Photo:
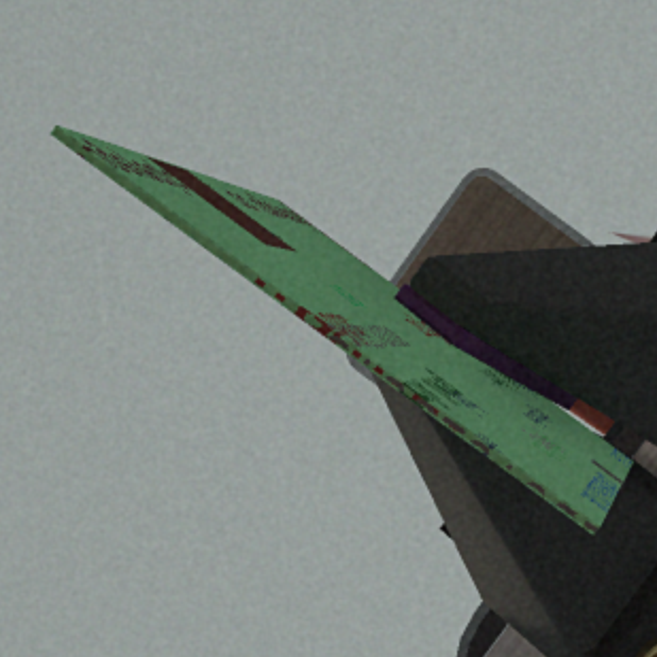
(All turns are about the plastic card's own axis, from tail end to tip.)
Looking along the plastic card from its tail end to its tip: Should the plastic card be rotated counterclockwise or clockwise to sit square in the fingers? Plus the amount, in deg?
0°
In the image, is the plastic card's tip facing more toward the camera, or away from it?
toward
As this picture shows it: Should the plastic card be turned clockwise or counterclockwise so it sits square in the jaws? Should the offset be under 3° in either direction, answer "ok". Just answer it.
ok
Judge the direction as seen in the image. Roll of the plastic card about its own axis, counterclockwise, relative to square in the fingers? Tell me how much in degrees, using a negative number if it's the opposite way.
0
